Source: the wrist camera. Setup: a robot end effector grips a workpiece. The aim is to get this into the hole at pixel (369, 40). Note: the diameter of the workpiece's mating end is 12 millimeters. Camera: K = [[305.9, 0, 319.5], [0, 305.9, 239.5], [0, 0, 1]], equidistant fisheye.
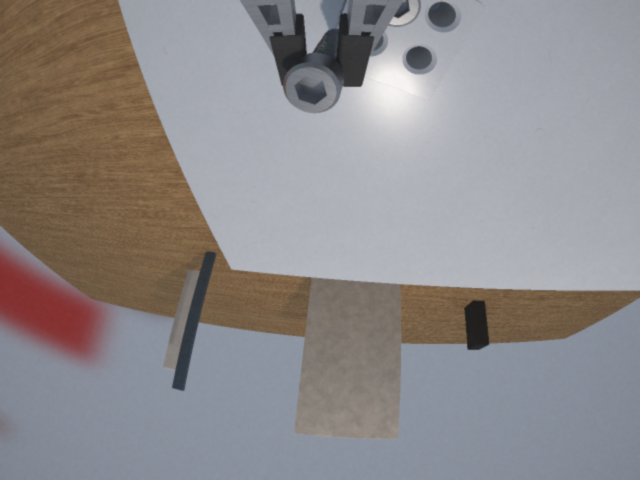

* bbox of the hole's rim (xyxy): [355, 28, 383, 52]
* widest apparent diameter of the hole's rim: 28 px
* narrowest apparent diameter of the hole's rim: 25 px
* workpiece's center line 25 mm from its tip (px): (326, 57)
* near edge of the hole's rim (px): (370, 28)
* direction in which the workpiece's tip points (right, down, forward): [0.18, -0.80, 0.57]
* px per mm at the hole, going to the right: 2.2
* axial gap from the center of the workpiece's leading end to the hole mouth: 0.7 mm
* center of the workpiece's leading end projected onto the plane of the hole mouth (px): (335, 39)
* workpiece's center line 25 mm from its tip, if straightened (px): (332, 60)

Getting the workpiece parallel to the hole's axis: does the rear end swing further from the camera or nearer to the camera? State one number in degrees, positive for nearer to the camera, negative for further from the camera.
-3

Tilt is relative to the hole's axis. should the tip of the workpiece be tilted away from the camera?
no

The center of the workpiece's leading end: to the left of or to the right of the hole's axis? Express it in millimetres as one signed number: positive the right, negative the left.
-15.7

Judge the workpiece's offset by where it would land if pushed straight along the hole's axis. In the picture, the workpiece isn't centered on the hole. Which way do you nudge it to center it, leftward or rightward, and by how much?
Rightward, 15.7 mm
